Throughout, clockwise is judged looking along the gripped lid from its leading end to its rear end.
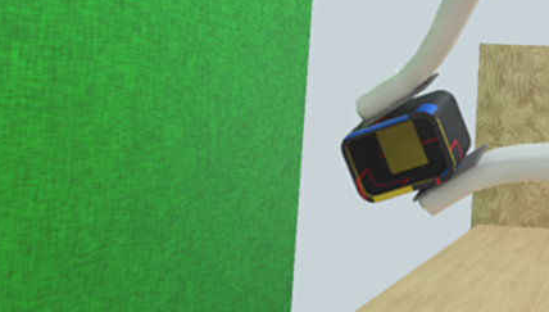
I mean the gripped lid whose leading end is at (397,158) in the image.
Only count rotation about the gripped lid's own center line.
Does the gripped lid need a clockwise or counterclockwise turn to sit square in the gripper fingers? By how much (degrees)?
Counterclockwise, 13.2°
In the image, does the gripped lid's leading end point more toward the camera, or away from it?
Toward
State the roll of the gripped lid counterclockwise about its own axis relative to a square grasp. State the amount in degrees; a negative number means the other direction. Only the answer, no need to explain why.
-13.2
